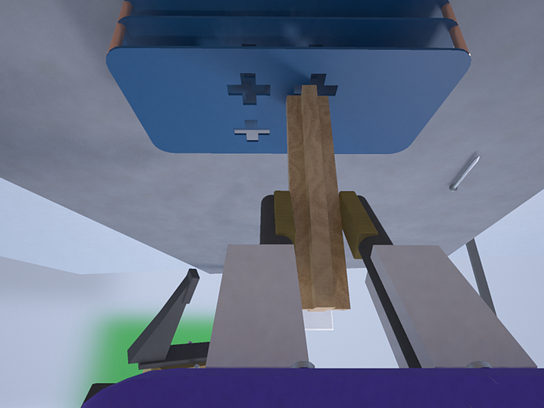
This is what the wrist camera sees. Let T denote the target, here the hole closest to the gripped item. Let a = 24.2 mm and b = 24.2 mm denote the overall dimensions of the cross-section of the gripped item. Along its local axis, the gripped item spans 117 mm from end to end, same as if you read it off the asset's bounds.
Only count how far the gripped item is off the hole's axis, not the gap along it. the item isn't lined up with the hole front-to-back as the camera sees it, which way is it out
back, away from the camera
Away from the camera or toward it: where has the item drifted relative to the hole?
Away from it
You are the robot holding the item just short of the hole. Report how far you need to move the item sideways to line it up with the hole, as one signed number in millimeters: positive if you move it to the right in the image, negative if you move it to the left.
+6 mm
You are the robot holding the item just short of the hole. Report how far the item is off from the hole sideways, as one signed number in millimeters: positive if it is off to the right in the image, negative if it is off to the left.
-6 mm
